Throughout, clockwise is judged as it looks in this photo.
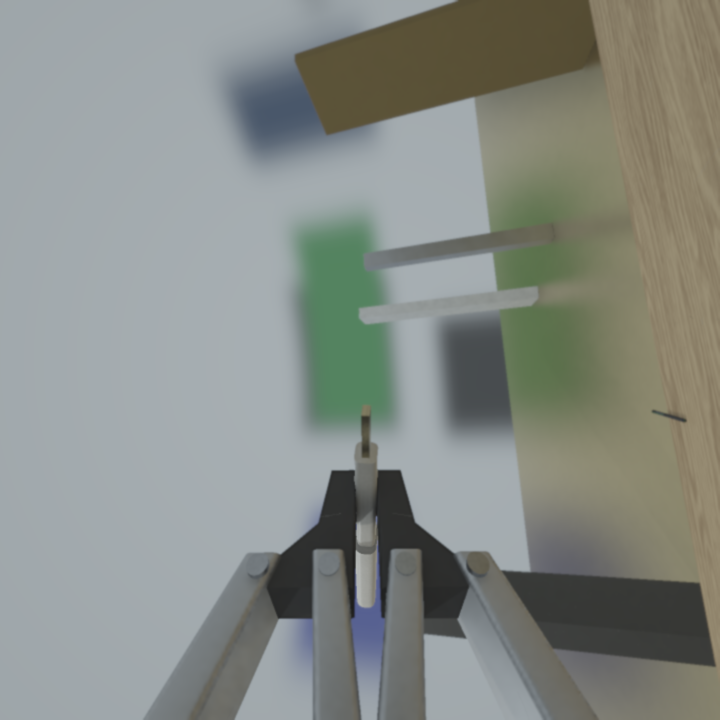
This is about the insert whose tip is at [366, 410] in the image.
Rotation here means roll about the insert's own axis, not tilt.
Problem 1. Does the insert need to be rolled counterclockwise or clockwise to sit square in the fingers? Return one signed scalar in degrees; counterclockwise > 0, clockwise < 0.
6.0
